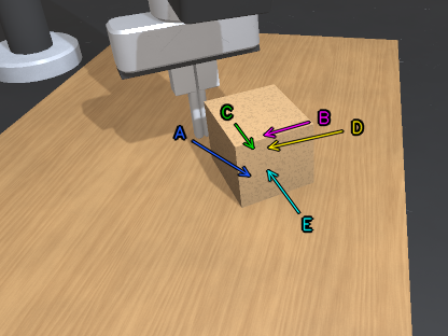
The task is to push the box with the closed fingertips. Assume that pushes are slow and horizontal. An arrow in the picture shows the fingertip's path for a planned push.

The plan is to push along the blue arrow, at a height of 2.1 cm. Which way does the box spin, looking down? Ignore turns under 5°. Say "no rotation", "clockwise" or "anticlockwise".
anticlockwise
